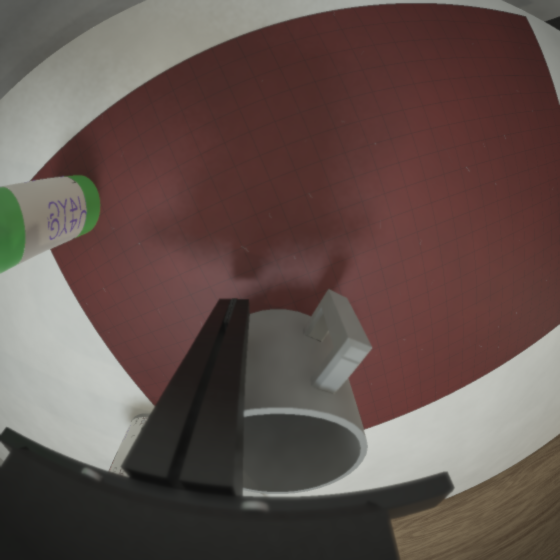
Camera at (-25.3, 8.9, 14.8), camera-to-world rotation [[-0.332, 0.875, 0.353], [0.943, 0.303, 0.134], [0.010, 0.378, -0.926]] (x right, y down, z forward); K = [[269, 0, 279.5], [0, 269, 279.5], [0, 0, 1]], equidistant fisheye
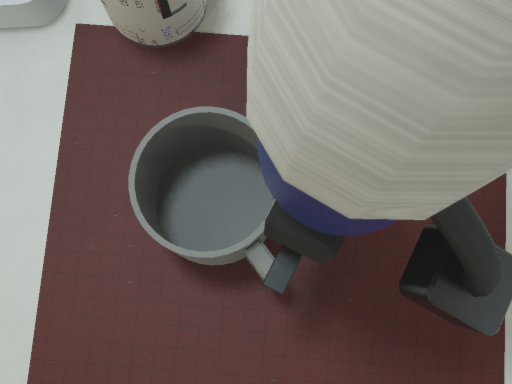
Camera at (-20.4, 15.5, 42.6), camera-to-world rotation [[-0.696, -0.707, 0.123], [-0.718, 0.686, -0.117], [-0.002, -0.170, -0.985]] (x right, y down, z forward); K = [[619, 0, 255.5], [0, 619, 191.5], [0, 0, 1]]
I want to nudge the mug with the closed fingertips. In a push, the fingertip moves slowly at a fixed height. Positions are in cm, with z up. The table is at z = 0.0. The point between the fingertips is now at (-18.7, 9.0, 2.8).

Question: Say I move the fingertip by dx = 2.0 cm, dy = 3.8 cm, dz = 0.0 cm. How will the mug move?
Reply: It slides, and turns clockwise by about 20° (seen from above).

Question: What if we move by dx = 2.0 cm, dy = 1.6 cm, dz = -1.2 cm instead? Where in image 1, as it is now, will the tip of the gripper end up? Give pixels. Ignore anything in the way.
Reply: (255, 333)

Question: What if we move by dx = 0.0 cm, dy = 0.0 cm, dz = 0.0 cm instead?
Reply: (234, 305)

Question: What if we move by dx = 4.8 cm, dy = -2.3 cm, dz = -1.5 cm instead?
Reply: (186, 346)

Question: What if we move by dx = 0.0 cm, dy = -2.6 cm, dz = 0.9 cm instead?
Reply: (181, 298)

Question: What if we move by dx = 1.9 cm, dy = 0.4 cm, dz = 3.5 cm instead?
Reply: (223, 382)

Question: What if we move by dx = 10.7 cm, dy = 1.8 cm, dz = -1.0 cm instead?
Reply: (225, 421)
